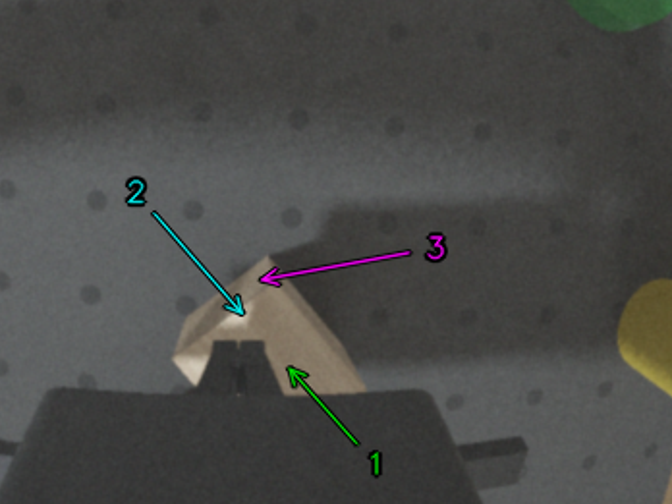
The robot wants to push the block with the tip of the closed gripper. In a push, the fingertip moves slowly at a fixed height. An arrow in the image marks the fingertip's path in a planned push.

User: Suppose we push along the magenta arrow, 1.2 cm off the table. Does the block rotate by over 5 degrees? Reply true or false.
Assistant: true
